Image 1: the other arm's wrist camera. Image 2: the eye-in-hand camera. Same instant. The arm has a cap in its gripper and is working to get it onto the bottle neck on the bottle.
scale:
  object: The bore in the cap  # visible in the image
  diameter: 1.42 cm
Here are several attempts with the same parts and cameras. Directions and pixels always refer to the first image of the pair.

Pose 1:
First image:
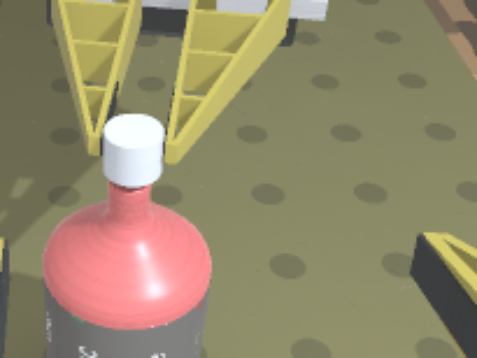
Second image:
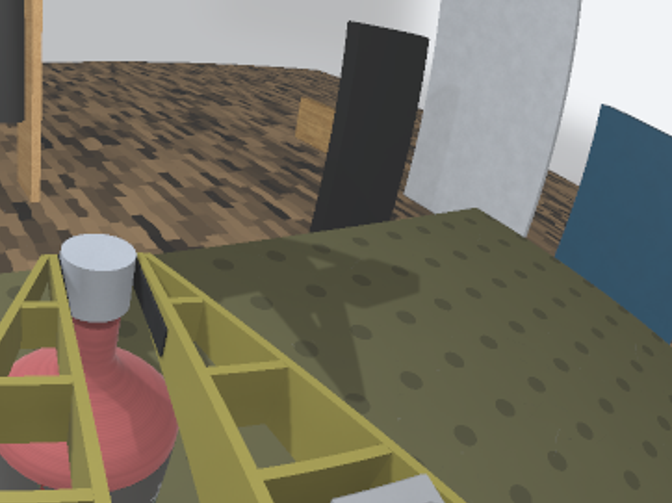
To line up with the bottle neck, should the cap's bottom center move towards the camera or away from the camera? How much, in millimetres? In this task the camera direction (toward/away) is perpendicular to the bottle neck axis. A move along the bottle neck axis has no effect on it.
0.1 mm away
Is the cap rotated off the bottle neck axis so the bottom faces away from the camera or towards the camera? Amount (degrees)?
0°
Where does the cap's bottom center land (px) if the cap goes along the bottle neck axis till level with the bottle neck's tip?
[131, 179]

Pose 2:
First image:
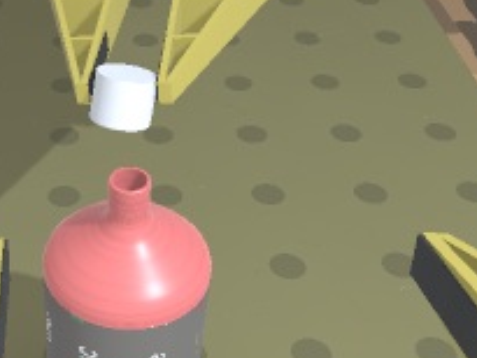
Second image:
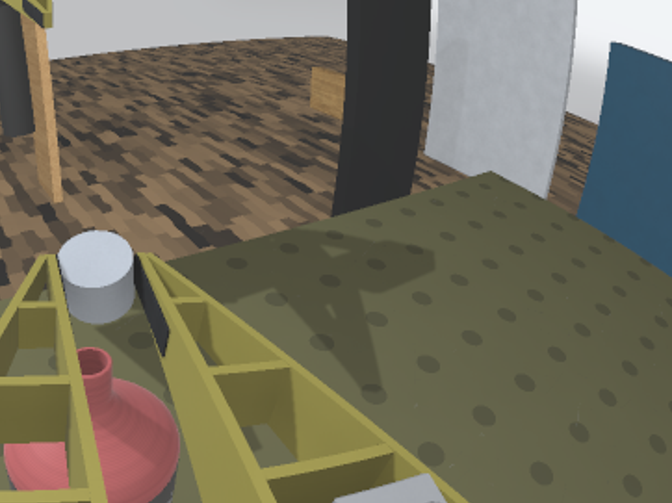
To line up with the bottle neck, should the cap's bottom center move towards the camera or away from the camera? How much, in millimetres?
0.3 mm towards
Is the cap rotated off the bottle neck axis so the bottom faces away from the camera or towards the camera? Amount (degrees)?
16° towards
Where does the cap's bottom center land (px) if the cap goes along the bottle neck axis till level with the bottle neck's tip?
[117, 178]
